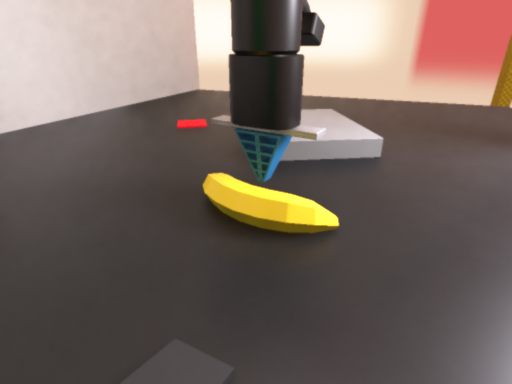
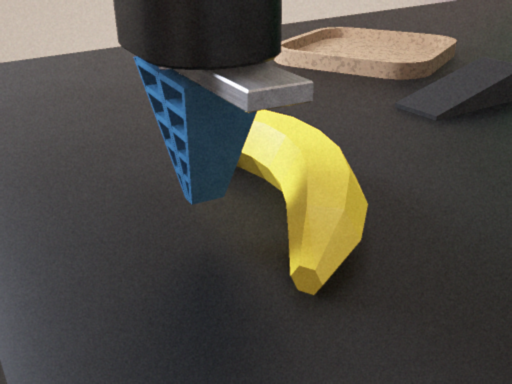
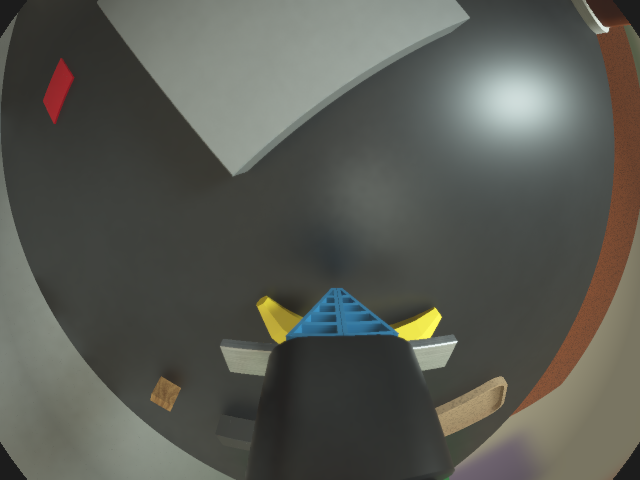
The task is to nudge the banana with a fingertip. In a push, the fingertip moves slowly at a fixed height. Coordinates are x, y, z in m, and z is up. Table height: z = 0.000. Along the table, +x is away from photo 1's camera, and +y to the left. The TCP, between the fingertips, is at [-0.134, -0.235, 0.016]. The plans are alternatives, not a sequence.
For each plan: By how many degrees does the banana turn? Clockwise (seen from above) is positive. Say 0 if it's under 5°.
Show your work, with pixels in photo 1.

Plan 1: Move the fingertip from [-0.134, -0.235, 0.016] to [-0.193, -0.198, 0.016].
Center of mass: [251, 201]
Path: [264, 179] to [223, 205]
Looking along the push, its line passes 0.014 m right of the center of mass.
Pushing on the right turns it counterclockwise.
Answer: -35

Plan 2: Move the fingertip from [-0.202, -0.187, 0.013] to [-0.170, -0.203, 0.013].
Center of mass: [251, 201]
Path: [209, 212] to [231, 196]
Looking along the push, its line passes 0.021 m left of the center of mass.
Pushing on the left turns it clockwise.
Answer: 22

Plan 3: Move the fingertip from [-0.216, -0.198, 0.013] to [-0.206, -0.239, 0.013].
Center of mass: [251, 201]
Path: [221, 220] to [271, 214]
Looking along the push, its line passes 0.029 m right of the center of mass.
Pushing on the right turns it counterclockwise.
Answer: -16
